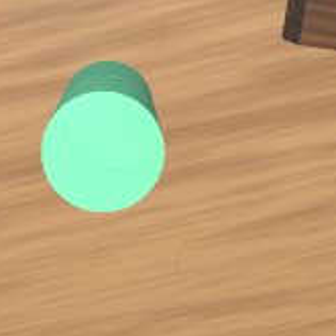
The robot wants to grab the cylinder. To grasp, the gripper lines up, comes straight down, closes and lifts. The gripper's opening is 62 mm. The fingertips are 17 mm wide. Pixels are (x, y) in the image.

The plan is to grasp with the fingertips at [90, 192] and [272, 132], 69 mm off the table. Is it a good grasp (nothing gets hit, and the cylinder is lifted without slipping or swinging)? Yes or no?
No
